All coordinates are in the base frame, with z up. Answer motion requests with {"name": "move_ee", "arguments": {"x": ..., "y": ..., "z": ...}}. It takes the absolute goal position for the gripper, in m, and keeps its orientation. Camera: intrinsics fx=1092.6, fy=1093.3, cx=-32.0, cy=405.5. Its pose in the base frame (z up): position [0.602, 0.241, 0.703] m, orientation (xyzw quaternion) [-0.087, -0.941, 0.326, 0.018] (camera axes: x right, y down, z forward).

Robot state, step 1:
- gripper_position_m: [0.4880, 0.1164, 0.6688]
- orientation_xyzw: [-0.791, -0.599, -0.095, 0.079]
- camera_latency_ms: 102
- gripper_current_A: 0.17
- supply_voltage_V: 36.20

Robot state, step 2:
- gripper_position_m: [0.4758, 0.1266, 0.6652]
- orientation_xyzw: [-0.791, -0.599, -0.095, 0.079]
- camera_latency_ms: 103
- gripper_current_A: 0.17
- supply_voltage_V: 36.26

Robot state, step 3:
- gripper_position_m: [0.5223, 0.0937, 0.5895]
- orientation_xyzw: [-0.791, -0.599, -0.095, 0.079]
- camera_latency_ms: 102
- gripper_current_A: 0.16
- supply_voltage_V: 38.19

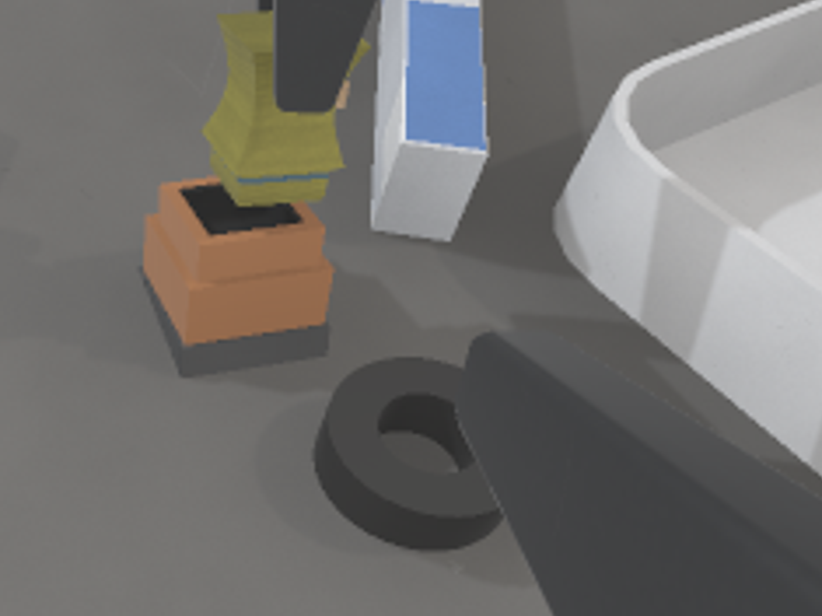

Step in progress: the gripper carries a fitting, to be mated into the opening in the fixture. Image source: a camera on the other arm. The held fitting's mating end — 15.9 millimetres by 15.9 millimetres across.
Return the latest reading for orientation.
[-0.791, -0.599, -0.095, 0.079]
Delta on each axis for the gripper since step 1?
[0.0343, -0.0227, -0.0793]
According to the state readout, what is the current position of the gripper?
[0.5223, 0.0937, 0.5895]
